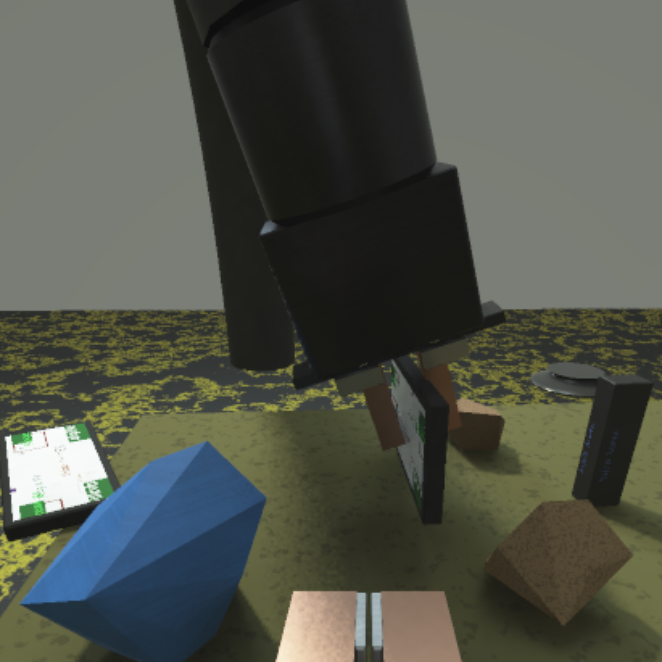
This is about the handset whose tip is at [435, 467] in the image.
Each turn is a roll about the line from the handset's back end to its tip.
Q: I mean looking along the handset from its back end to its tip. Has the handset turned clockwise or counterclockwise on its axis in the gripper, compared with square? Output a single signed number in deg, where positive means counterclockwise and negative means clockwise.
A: 18
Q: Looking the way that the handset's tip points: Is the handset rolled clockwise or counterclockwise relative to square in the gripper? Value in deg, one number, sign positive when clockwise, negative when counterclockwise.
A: -18
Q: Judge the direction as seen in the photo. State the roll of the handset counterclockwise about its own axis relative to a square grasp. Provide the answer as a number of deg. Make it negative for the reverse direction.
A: -18
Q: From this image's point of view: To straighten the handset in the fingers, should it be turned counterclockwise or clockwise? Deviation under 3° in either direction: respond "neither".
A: Counterclockwise
